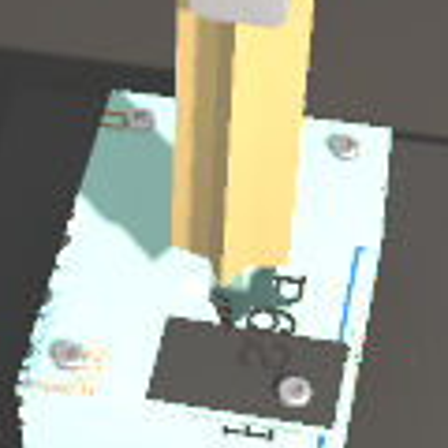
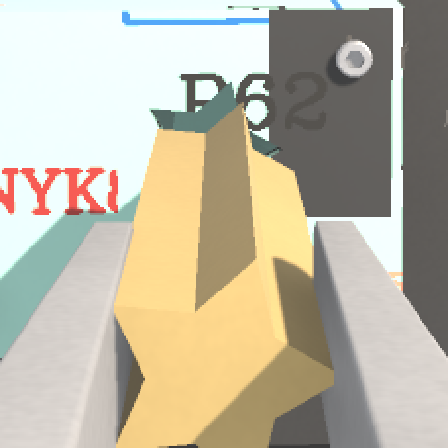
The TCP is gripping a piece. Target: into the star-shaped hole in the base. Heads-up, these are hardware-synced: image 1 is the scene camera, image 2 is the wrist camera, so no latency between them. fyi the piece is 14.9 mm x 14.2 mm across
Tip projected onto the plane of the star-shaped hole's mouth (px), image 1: (233, 290)
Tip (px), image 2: (218, 172)
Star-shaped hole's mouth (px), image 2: (209, 149)
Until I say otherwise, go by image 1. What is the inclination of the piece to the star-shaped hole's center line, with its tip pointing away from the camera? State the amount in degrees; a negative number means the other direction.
0.5
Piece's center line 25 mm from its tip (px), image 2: (218, 224)
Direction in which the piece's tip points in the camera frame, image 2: [-0.01, -0.14, 0.99]
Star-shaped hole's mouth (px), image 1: (237, 284)
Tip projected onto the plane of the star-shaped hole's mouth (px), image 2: (219, 152)
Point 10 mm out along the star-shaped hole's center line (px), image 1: (237, 233)
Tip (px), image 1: (233, 242)
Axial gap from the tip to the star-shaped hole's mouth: 10 mm
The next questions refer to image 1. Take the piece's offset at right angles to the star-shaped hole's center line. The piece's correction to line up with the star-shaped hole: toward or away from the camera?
Away
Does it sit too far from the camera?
No.
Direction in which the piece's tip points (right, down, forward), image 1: [0.01, 0.66, 0.75]
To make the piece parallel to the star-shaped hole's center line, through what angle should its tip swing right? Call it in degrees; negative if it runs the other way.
2.2
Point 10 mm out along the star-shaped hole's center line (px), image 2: (208, 169)
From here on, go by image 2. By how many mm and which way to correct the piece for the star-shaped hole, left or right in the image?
1 mm left
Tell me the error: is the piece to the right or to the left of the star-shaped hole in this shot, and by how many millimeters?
To the right, 1 millimeter
